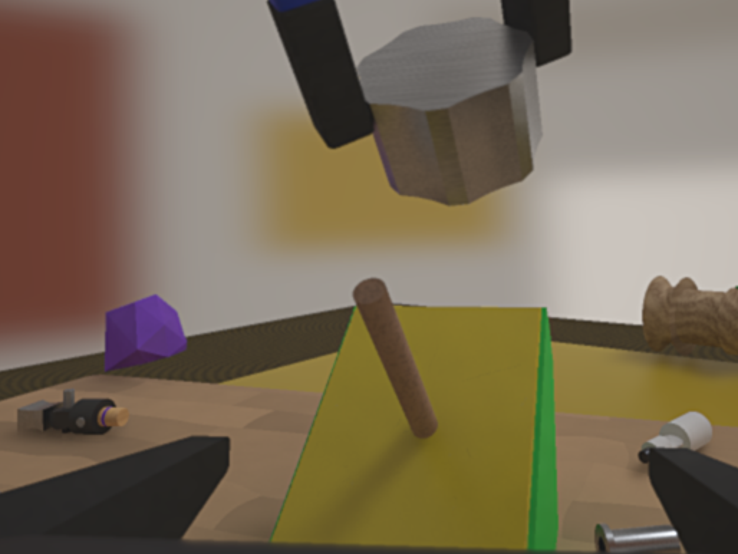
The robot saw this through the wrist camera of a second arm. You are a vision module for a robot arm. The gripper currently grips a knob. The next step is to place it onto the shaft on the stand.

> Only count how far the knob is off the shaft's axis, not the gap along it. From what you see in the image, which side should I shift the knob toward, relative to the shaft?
The left

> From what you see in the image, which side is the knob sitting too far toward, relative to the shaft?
The right

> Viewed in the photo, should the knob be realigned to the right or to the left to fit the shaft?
Left

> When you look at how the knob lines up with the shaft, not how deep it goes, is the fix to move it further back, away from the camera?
No

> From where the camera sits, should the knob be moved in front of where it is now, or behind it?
in front

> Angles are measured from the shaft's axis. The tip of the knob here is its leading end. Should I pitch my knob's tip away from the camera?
No.

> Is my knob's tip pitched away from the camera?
Yes.
